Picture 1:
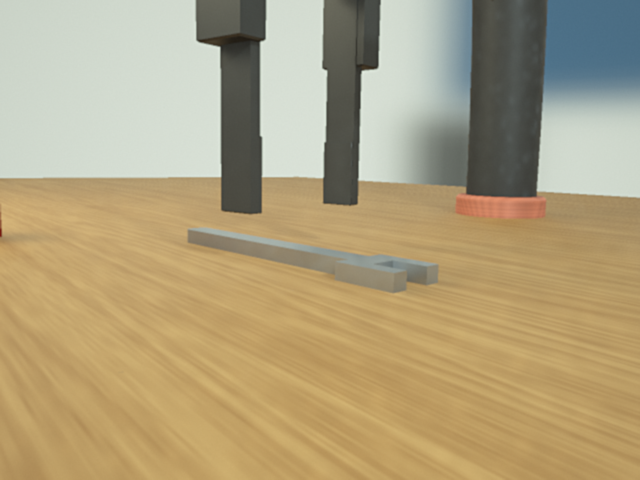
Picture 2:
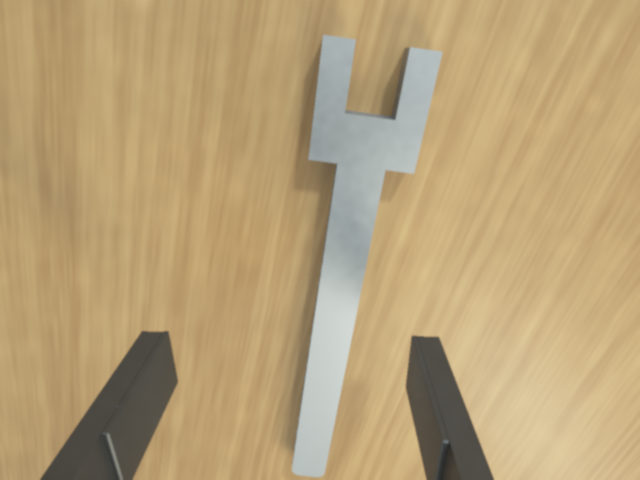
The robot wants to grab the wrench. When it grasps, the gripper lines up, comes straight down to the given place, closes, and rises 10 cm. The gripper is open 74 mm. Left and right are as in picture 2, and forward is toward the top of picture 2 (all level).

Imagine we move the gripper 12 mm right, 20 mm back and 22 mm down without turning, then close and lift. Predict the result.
It's held firmly, and lifts cleanly.
